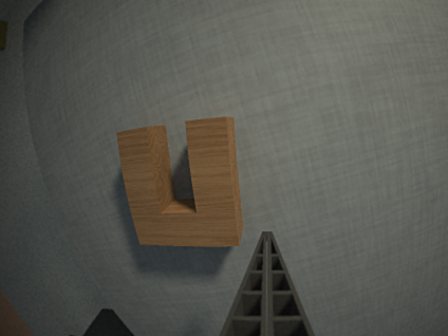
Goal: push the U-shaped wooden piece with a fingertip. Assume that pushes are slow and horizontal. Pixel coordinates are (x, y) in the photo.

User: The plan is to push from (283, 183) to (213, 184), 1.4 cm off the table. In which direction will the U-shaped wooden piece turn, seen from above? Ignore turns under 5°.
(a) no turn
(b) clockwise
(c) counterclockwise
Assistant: a

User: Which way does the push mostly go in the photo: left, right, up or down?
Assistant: left
